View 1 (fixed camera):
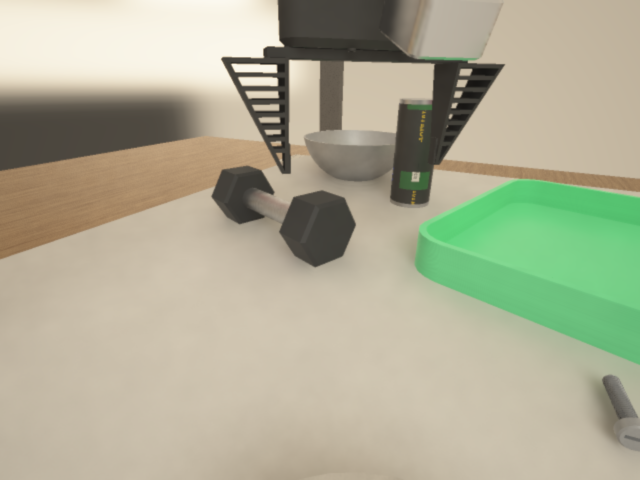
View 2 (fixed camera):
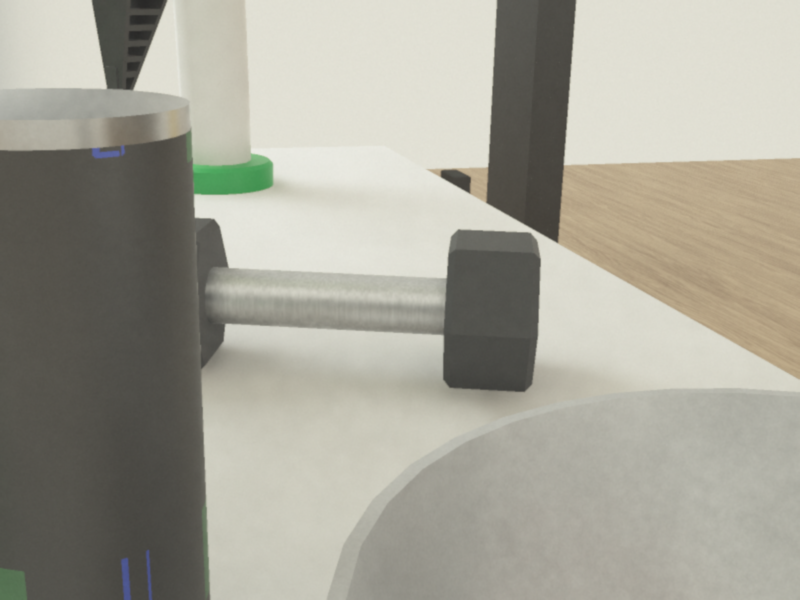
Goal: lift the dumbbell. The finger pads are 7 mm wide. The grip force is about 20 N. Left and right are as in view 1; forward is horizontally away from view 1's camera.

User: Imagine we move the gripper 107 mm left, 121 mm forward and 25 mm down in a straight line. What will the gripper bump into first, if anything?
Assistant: Nothing
